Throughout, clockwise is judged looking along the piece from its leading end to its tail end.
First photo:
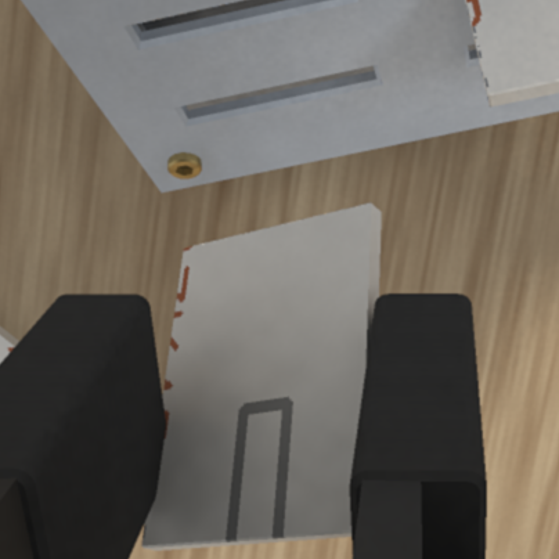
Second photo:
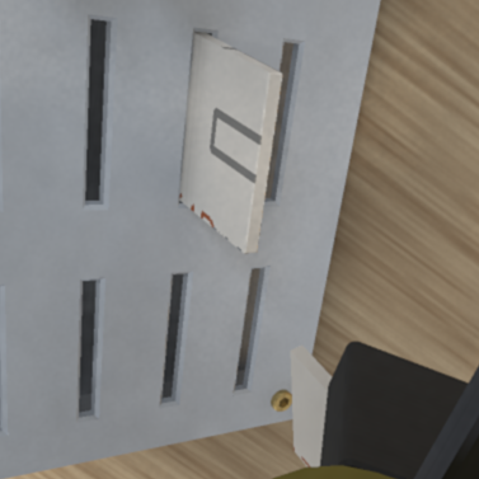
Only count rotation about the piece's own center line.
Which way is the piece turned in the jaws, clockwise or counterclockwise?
Clockwise
